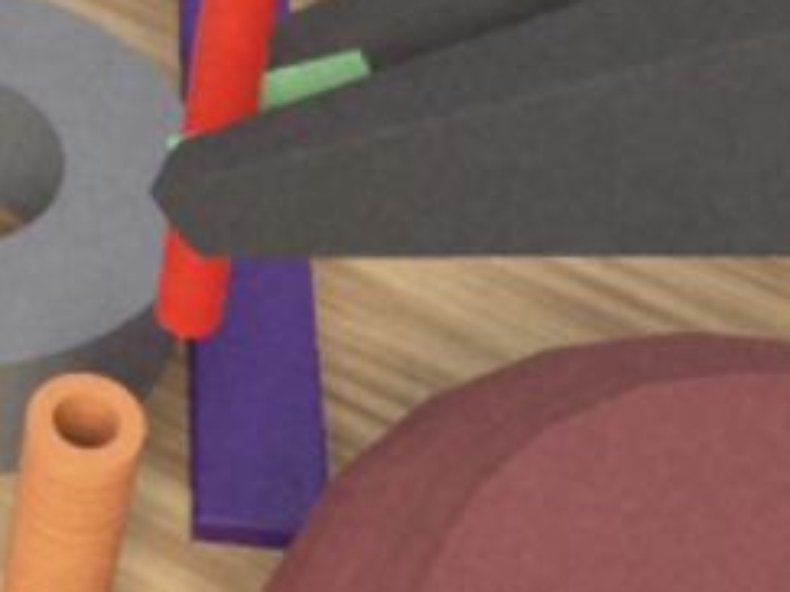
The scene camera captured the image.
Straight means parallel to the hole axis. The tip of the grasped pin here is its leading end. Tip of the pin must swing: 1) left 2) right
1

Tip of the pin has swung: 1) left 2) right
2

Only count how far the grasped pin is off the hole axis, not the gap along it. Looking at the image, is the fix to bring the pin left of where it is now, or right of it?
The fix is to bring it left.

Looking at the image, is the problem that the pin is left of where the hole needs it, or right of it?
It's right of it.
